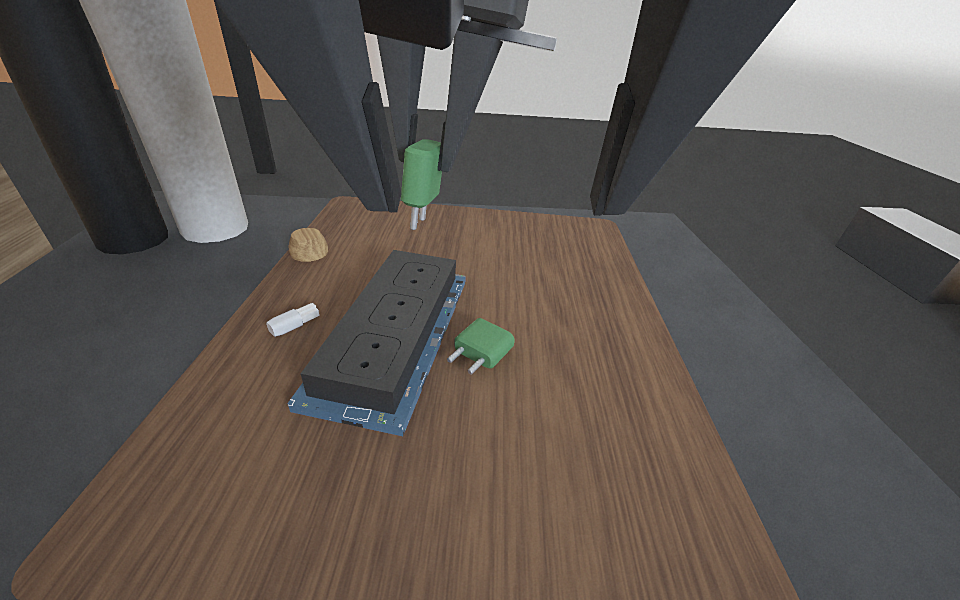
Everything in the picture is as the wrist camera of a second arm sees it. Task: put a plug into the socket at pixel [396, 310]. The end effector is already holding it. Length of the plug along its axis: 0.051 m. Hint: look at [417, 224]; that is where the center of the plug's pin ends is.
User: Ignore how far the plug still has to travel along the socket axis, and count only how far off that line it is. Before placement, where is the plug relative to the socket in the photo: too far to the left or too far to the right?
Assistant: It's too far to the right.
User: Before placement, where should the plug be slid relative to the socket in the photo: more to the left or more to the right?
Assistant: It should be slid more to the left.
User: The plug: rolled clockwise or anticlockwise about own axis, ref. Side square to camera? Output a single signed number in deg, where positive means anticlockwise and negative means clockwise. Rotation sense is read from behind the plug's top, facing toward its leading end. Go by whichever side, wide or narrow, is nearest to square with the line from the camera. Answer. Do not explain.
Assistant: -15.1
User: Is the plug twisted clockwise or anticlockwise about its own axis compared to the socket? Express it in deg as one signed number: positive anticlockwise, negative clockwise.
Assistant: 0.2
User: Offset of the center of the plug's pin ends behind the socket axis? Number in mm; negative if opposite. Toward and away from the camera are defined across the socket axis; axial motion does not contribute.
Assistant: -6.4
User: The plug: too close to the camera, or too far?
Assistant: Too close
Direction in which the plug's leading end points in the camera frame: [-0.18, 0.84, 0.50]
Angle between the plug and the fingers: 0.0°
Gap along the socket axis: 76.1 mm
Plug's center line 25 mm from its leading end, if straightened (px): [416, 187]
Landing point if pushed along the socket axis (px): [419, 314]
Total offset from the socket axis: 18.2 mm
